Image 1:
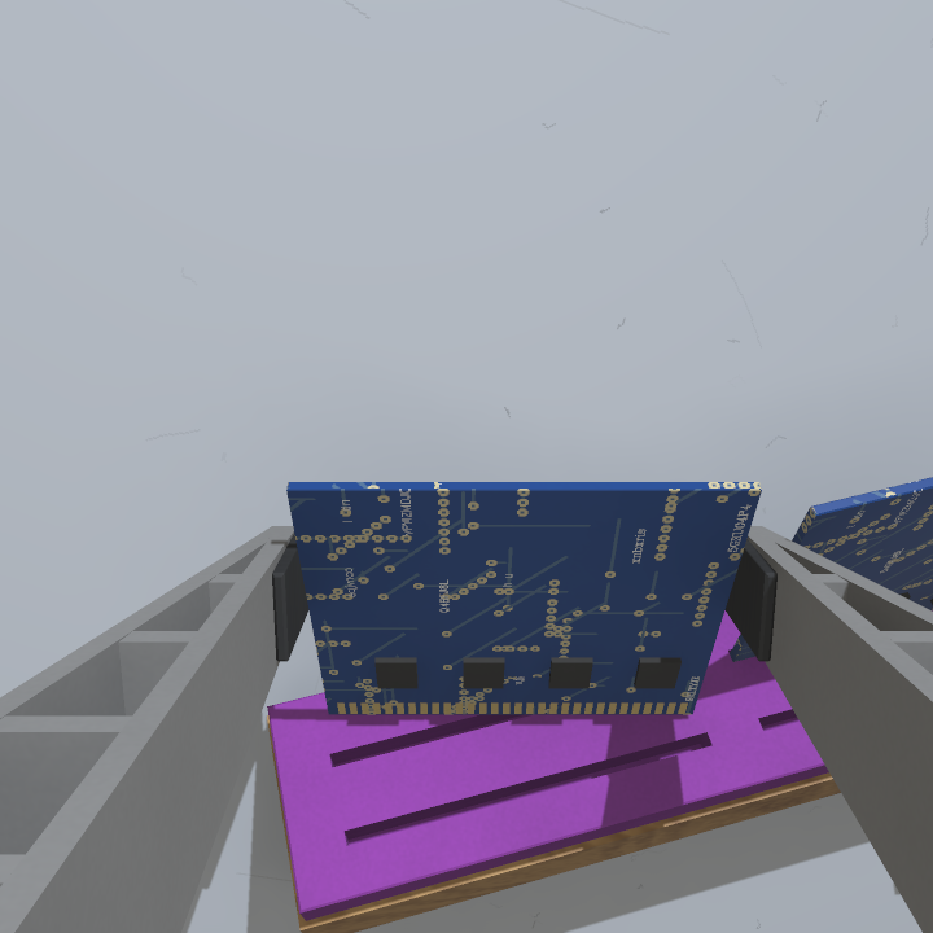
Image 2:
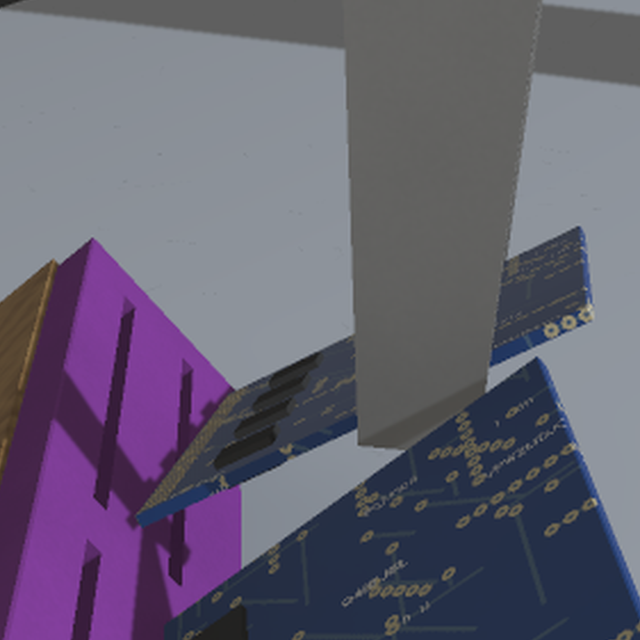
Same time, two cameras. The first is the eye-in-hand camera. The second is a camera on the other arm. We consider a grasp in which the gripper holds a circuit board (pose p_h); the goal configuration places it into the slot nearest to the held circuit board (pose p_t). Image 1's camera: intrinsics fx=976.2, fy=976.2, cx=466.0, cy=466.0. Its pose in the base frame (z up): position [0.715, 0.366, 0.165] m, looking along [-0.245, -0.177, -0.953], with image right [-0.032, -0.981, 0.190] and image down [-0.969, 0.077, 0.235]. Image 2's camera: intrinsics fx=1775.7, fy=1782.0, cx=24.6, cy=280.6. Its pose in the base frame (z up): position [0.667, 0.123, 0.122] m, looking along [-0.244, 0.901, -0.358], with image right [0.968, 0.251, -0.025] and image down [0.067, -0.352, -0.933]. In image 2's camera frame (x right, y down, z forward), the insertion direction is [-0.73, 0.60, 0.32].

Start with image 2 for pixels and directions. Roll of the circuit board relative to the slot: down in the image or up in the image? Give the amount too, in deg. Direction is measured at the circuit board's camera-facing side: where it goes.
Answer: 15° up
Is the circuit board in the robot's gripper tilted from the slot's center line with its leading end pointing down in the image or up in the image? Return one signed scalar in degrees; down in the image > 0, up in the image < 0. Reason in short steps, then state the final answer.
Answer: Leading end at (189, 453)
50 mm back along its center line: (541, 287)
If it were straight, that would be at (497, 220)
The difference has a component of 80.3 px down in the image
At about 8.22 px/mm, that's 80.3 / 8.22 = 9.8 mm
Its tail end leans asin(9.8 / 50) = 11° that way, so its leading end points up in the image
Final answer: -11
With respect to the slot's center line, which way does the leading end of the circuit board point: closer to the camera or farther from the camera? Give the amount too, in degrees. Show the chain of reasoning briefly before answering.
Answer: If it were straight, the circuit board would be seen about 72° from end-on
It's seen about 73° from end-on
Its tail end leans 73 - 72 = 1° farther from the camera, so its leading end points closer to the camera
Final answer: 1° closer
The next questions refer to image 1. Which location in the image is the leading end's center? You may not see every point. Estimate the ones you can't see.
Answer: (510, 711)
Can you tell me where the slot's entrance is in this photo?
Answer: (510, 713)
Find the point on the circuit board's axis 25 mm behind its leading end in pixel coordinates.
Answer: (515, 624)
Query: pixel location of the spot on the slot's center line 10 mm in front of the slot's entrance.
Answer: (512, 692)
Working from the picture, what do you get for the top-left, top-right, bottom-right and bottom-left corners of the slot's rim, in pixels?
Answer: (331, 753), (676, 663), (681, 675), (334, 767)
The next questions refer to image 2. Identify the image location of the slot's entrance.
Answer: (182, 458)
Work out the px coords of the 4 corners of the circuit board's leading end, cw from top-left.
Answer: (226, 395), (231, 405), (142, 525), (135, 513)
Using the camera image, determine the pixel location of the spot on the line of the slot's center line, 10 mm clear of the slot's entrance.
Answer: (240, 415)
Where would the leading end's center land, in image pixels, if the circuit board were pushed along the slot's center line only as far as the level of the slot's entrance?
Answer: (182, 458)
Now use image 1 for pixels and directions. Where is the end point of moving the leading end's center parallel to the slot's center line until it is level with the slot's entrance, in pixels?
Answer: (510, 713)
